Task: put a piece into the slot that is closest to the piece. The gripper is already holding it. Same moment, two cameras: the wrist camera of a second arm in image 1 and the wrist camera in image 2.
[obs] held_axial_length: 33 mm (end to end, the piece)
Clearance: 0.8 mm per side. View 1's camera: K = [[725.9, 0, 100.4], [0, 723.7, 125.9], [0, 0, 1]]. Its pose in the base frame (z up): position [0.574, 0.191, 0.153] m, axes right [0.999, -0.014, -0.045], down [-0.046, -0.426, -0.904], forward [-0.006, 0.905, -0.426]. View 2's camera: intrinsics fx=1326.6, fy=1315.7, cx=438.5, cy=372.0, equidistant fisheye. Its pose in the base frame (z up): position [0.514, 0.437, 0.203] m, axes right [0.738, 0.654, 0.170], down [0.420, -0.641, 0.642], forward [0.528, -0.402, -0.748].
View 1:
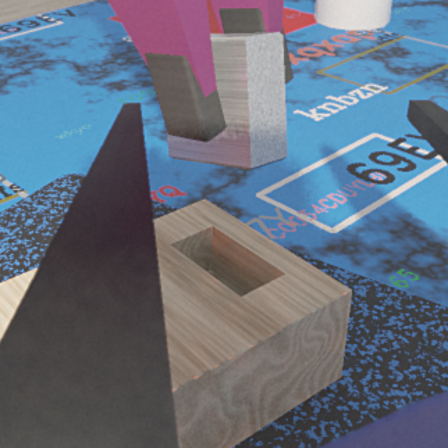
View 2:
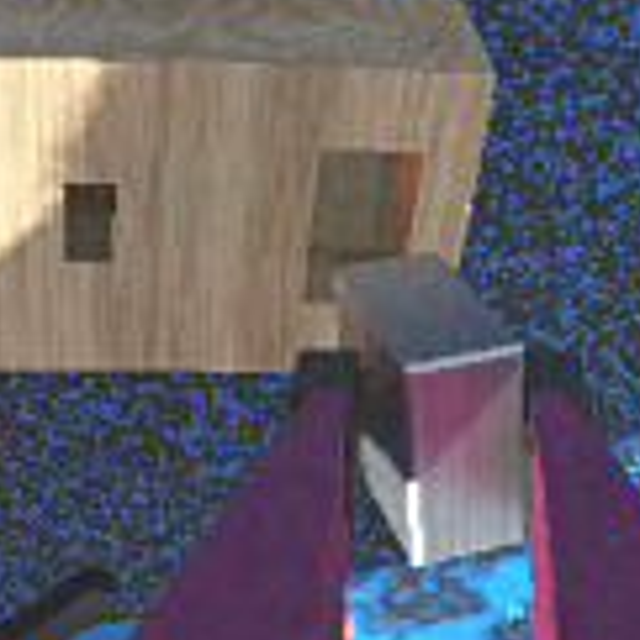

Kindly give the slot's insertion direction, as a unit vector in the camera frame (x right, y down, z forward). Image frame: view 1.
[0.04, 0.90, 0.43]
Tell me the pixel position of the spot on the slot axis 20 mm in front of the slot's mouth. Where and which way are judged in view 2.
(378, 306)
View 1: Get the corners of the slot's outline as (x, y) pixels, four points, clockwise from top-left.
(170, 244), (212, 225), (285, 273), (241, 296)
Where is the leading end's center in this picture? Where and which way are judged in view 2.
(389, 349)
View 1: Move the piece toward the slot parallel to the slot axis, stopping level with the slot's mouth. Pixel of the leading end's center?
(223, 257)
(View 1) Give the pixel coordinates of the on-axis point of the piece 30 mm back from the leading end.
(220, 45)
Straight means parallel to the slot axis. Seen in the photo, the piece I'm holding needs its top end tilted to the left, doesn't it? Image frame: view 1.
No
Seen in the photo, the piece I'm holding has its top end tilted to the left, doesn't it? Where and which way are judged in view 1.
Yes
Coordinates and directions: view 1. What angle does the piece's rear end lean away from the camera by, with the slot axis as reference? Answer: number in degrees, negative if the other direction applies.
+15
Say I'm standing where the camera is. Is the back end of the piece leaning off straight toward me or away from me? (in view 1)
Away
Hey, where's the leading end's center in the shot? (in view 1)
(226, 159)
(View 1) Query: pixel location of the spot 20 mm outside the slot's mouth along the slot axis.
(228, 197)
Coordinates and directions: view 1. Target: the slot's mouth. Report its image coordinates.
(225, 258)
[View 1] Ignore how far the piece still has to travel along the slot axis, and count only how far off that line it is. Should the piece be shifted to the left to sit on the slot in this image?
No
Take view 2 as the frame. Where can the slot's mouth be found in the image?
(361, 230)
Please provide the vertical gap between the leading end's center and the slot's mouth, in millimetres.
31 mm
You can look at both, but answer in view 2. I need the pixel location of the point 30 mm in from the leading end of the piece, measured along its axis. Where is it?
(461, 451)
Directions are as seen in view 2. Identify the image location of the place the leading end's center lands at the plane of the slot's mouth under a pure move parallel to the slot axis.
(361, 225)
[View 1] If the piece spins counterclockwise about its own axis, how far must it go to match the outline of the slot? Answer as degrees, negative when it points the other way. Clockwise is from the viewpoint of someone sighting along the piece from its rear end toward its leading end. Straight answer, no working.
-8
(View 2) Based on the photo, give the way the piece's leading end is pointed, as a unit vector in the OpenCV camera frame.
[-0.32, -0.43, 0.85]
